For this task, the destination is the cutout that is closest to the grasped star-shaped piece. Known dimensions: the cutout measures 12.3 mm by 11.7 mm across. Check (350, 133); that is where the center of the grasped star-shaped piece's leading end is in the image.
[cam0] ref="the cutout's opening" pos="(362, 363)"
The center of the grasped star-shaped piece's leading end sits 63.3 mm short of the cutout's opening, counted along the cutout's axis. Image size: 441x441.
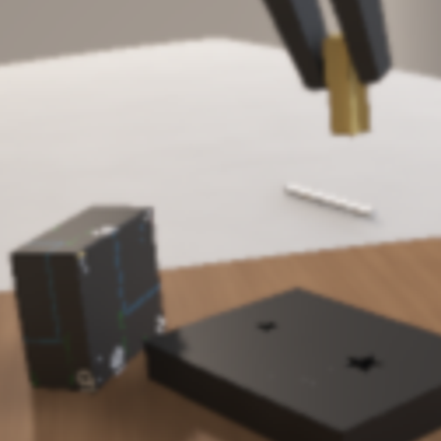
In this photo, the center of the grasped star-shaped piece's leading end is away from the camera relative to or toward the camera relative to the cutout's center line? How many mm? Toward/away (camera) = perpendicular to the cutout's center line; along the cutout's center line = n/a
Unclear from this view: probably between 3.0 mm toward and 7.0 mm away. A closer look or another angle would help.

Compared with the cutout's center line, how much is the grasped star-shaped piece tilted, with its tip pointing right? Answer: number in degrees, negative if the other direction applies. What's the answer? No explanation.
2

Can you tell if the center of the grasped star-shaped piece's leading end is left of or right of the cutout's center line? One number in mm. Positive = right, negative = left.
-1.1

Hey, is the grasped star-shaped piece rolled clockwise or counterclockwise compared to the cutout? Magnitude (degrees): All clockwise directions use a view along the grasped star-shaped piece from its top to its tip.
Can't tell exactly from this view: somewhere between 27 degrees clockwise and 12 degrees counterclockwise. A closer look or another angle would help.

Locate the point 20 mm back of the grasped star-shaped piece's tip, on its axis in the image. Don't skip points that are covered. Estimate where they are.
(345, 55)

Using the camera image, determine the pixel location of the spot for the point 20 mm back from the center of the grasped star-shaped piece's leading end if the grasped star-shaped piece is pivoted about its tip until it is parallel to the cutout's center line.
(348, 55)

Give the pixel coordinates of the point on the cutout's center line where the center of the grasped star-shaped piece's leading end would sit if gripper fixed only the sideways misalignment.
(354, 132)
